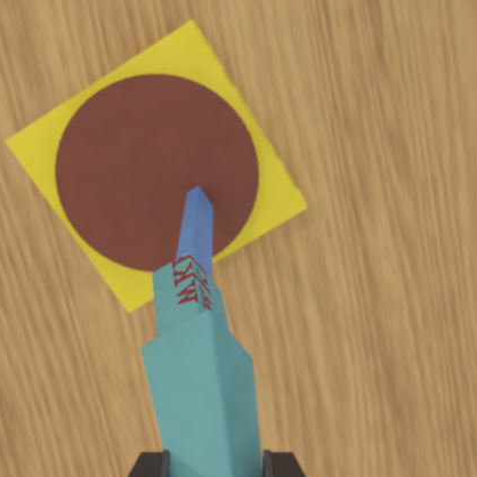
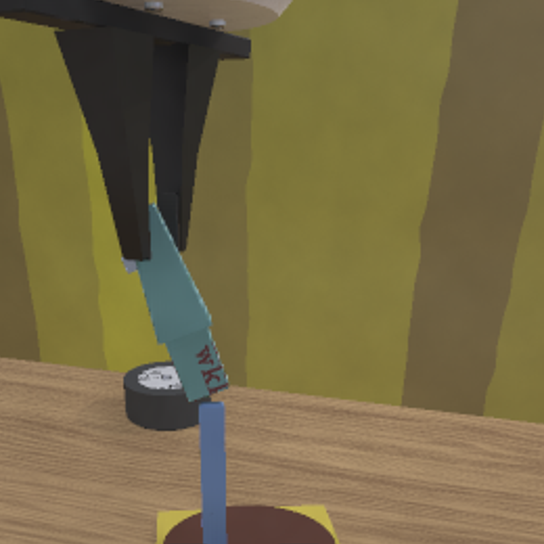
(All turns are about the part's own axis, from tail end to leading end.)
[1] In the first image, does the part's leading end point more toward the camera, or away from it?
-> away

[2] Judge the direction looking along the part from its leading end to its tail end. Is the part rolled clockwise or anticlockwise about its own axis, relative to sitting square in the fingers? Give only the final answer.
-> clockwise

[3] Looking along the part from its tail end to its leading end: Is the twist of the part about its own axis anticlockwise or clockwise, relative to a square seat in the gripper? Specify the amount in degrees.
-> 30° anticlockwise
